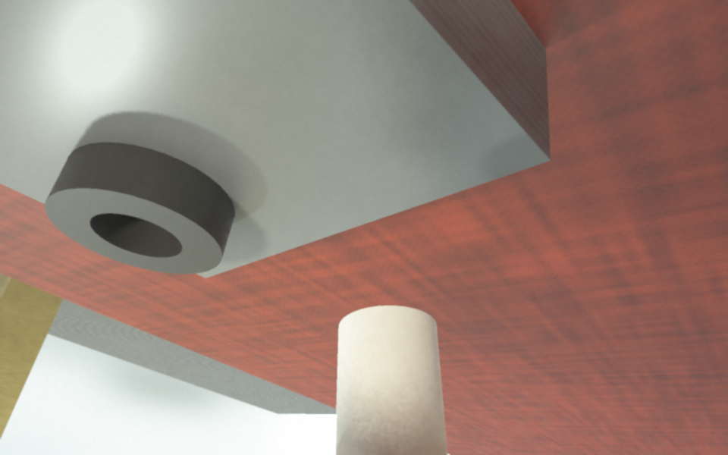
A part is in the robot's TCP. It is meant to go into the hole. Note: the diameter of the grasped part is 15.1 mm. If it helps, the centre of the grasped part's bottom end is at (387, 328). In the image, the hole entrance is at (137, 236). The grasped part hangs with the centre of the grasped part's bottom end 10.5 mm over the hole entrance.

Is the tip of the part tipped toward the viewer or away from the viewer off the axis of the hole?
away
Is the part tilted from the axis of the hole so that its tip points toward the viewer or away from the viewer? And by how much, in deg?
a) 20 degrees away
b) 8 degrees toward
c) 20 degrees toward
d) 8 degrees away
d
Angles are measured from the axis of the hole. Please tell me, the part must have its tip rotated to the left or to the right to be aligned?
To the right.
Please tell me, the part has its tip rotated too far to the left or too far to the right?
Too far to the left.
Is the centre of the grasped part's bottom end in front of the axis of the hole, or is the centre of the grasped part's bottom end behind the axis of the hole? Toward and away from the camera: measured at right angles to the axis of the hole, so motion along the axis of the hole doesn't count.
in front
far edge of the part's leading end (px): (373, 346)
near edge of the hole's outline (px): (132, 216)
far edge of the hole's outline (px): (141, 254)
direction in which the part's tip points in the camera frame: [0.00, -0.81, 0.58]
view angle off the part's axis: 65 degrees
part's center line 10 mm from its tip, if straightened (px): (379, 393)
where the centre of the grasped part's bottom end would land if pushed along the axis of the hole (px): (394, 267)
